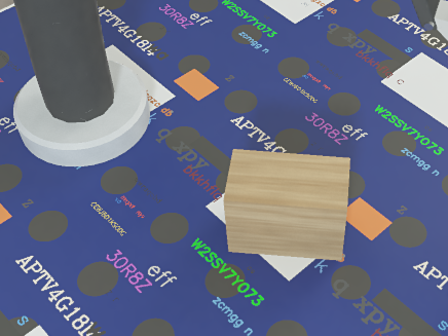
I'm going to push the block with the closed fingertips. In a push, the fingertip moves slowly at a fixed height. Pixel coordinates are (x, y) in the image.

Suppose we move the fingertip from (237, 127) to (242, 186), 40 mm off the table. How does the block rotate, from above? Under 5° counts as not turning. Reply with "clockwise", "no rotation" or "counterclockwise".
counterclockwise
